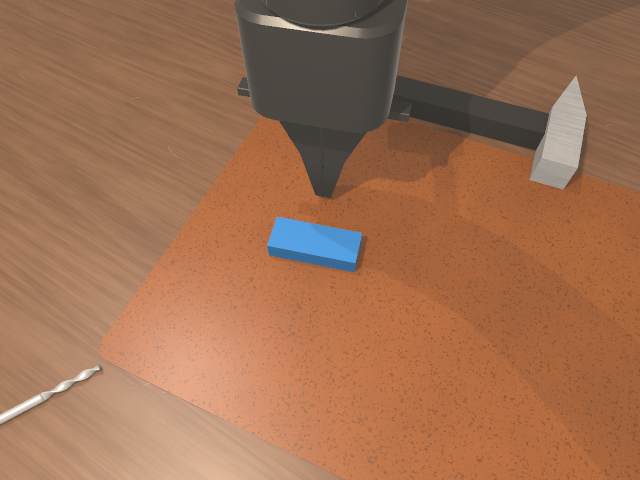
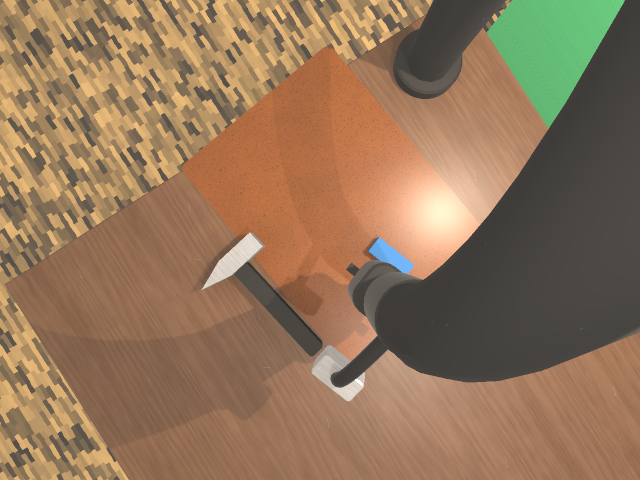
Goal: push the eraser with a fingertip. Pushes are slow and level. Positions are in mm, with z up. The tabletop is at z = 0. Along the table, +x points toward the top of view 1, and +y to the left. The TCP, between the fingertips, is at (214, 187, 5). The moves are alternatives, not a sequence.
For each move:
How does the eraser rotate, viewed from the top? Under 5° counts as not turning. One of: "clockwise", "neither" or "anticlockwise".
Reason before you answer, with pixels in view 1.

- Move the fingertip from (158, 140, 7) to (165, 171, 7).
Center of mass: (315, 244)
Path: (393, 259) to (348, 250)
The line of the push goes through the center of mass.
That leaves almost no lever to turn it.
Answer: neither

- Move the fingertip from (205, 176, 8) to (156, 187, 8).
Center of mass: (315, 244)
Path: (339, 202) to (324, 260)
Looking along the push, its line passes 9 mm left of the center of mass.
Pushing on the left turns it clockwise.
Answer: clockwise

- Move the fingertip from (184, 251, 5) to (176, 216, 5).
Center of mass: (315, 244)
Path: (232, 229) to (282, 238)
The line of the push goes through the center of mass.
That leaves almost no lever to turn it.
Answer: neither

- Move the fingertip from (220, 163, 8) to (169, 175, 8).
Center of mass: (315, 244)
Path: (356, 184) to (341, 244)
Looking along the push, its line passes 18 mm left of the center of mass.
Pushing on the left turns it clockwise.
Answer: clockwise

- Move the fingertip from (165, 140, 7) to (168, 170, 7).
Center of mass: (315, 244)
Path: (393, 250) to (349, 247)
The line of the push goes through the center of mass.
That leaves almost no lever to turn it.
Answer: neither
